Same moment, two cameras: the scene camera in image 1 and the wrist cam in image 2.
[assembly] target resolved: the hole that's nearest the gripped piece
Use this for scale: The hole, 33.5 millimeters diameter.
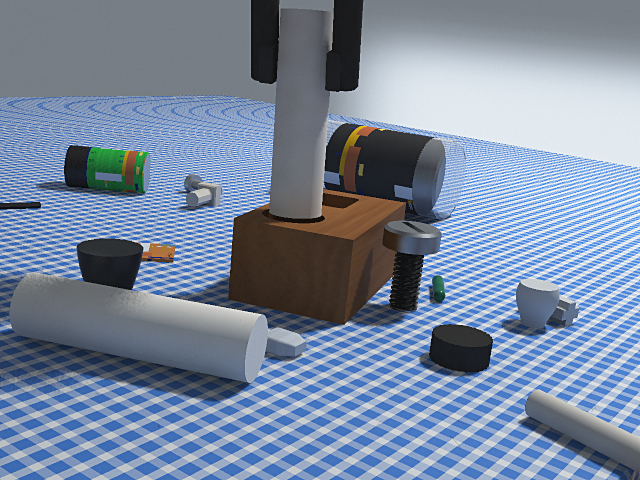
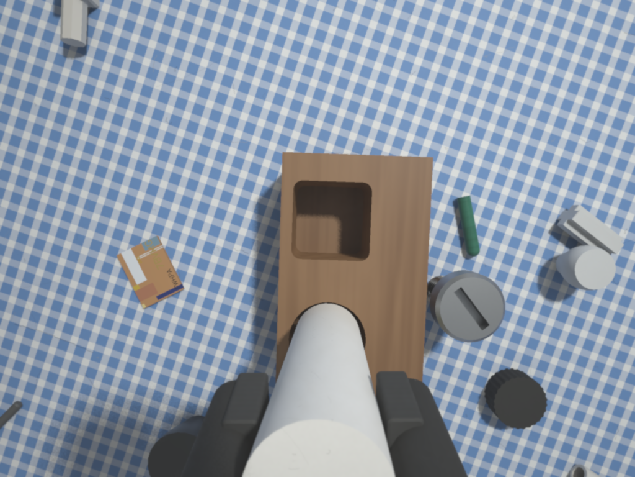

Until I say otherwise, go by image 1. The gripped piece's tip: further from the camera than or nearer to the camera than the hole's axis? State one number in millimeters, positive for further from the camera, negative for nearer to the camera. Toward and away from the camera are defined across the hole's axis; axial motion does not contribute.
2.3
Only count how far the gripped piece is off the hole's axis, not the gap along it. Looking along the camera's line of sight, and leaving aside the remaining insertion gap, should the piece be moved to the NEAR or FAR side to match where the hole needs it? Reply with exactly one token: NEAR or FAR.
NEAR
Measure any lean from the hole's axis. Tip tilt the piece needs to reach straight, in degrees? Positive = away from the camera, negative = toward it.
+2°
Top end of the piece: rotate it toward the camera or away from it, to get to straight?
Toward
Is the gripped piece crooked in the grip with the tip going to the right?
Yes
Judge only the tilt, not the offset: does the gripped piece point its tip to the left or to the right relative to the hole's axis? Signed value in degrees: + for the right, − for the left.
1
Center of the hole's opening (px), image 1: (293, 215)
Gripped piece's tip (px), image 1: (295, 213)
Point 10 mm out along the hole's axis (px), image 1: (295, 197)
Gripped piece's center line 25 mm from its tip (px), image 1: (298, 166)
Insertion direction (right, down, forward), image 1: [-0.10, 0.96, 0.26]
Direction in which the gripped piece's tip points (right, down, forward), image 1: [-0.07, 0.97, 0.22]
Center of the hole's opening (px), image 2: (327, 340)
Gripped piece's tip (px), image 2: (327, 335)
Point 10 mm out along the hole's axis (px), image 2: (327, 348)
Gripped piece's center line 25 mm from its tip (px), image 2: (326, 354)
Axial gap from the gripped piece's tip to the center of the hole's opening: 0.7 mm
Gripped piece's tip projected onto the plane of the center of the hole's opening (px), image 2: (327, 335)
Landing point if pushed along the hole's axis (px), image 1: (295, 214)
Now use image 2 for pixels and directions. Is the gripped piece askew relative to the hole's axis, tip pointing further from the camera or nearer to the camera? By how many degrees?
1 deg further
